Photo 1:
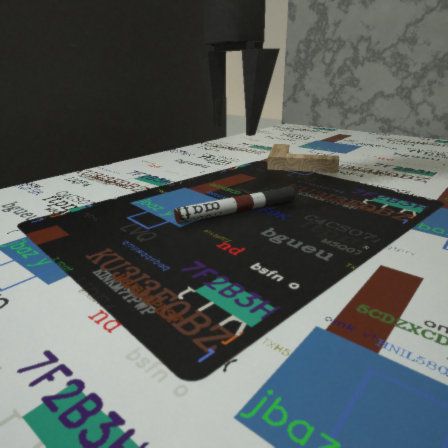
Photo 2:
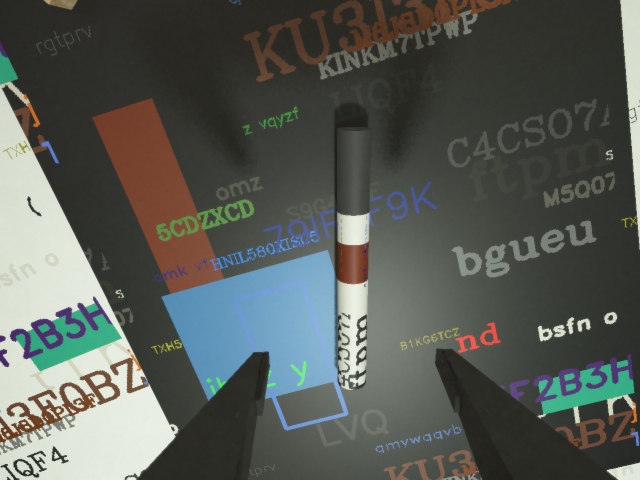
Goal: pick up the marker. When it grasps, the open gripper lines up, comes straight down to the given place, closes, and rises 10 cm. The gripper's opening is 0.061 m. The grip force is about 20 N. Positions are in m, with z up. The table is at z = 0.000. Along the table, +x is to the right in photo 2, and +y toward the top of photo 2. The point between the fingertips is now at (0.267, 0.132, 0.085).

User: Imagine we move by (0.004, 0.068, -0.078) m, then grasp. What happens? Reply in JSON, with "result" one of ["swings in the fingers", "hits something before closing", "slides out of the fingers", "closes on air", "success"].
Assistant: {"result": "success"}
